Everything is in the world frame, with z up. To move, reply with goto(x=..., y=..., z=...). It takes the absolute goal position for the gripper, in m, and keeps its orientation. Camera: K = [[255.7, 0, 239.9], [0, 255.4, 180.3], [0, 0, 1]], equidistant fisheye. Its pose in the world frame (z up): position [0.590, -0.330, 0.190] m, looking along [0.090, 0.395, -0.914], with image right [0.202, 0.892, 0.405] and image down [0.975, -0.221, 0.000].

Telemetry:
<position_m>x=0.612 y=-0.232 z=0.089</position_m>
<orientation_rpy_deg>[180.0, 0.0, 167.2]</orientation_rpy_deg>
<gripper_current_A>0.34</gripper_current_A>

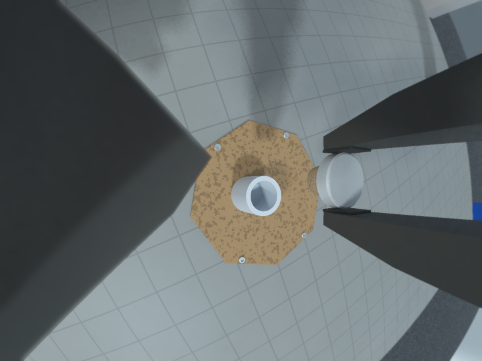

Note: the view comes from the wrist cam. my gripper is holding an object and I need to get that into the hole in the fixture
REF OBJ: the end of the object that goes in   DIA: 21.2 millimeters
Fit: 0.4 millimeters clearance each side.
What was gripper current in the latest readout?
0.34 A

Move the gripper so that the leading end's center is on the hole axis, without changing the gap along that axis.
goto(x=0.620, y=-0.246, z=0.089)

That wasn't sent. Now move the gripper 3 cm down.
goto(x=0.612, y=-0.232, z=0.059)
